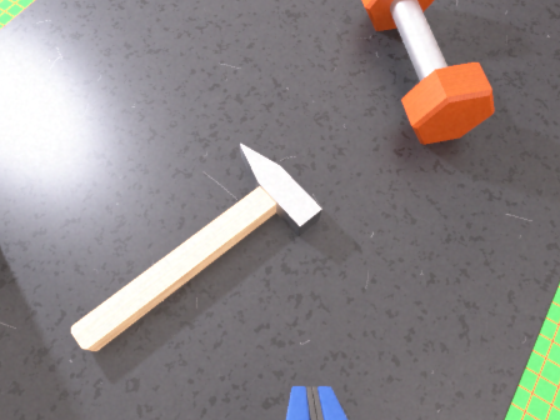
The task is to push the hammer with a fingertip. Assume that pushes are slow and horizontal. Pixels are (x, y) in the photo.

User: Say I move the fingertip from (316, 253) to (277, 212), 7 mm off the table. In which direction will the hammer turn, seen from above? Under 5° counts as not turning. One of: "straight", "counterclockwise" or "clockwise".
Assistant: straight
